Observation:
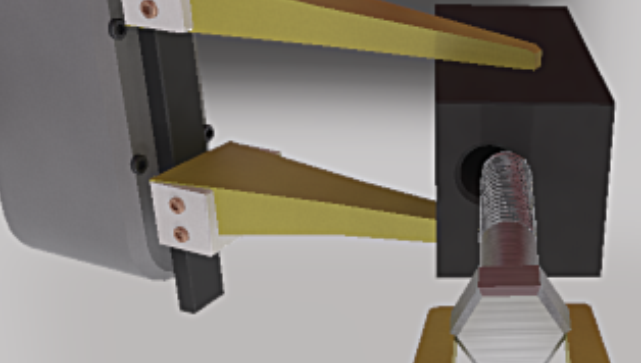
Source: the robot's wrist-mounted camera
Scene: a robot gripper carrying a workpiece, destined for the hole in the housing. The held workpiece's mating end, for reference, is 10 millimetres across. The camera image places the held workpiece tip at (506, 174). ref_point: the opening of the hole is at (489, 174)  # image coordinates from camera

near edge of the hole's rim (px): (485, 147)
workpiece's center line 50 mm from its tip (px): (509, 311)
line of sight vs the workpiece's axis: 25°
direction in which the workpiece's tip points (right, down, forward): [-0.02, -0.53, 0.85]
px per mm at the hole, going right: 5.1
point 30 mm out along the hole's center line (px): (497, 240)
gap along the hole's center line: 2.9 mm
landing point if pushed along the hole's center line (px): (505, 168)

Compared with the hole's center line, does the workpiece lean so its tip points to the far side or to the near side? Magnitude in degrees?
near side, 2°

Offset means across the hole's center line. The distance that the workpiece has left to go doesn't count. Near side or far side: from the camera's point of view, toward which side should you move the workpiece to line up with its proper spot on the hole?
Far side

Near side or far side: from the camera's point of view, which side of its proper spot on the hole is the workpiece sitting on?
Near side
